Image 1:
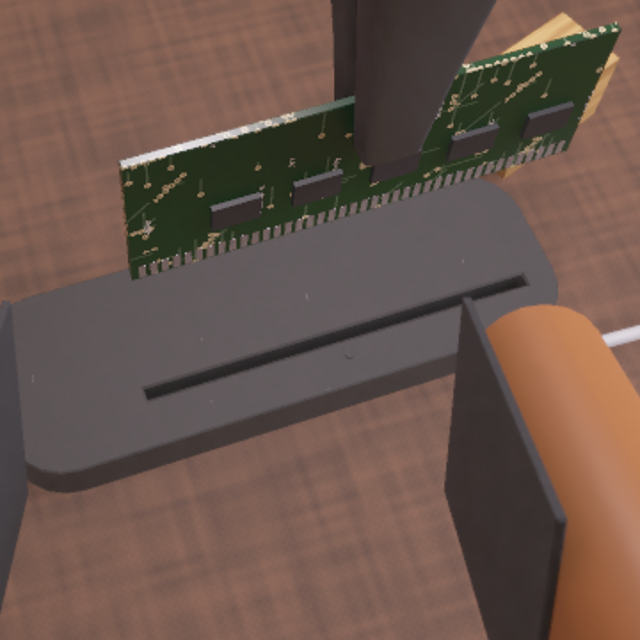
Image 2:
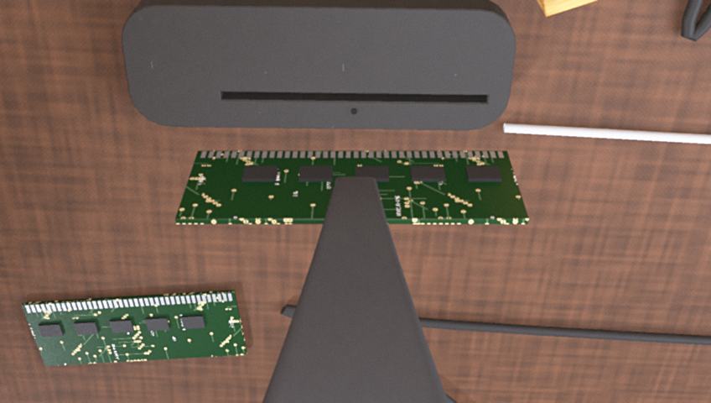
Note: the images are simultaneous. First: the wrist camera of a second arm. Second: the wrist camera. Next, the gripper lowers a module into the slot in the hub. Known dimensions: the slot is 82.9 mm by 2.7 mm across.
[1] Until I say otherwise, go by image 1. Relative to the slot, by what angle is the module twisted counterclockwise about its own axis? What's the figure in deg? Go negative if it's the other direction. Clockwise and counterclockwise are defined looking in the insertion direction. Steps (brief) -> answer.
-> Across its leading end, its midline runs from (141, 274) to (555, 150)
Matched to the slot, that would run from (140, 271) to (556, 153)
So it's rolled about 1° counterclockwise
=> 1
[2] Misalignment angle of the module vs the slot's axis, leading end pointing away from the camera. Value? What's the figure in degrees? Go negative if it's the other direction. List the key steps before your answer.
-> Leading end at (355, 210)
10 mm back along its center line: (362, 177)
If it were straight, that would be at (362, 177)
The difference has a component of 0.0 px away from the camera
At about 4.92 px/mm, that's 0.0 / 4.92 = 0.0 mm
Its back end leans asin(0.0 / 10) = 0° that way
=> 0
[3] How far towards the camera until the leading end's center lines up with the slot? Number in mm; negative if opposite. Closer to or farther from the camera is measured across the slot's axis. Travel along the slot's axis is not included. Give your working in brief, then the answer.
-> Image 1: leading end at (355, 210), slot at (341, 334)
Image 2: leading end at (352, 152), slot at (354, 97)
Let g be the gap along the axis, d the offset away from image 1's camera, and s the offset to the right in image 1
s ≈ -2.3 mm
In image 1 it looks 21.7 mm out along the axis: 0.47 g + 0.88 d + 0.01 s = 21.7
In image 2 it looks 14.5 mm out along the axis: 0.43 g - 0.76 d + 0.49 s = 14.5
Solving: g = 41.1 mm, d = 2.7 mm
=> 2.7
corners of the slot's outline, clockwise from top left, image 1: (147, 387), (518, 274), (523, 285), (151, 399)
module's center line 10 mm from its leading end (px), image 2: (352, 172)
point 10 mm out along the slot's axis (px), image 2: (354, 112)
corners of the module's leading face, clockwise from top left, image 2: (205, 150), (499, 150), (499, 155), (205, 155)
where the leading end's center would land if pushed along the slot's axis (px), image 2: (352, 87)
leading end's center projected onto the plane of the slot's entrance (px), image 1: (332, 320)
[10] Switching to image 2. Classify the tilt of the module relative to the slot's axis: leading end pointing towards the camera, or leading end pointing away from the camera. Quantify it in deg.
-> 0°
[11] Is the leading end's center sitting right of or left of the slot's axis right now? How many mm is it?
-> left, 0.4 mm
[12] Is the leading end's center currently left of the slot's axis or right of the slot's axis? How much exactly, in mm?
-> left, 0.4 mm
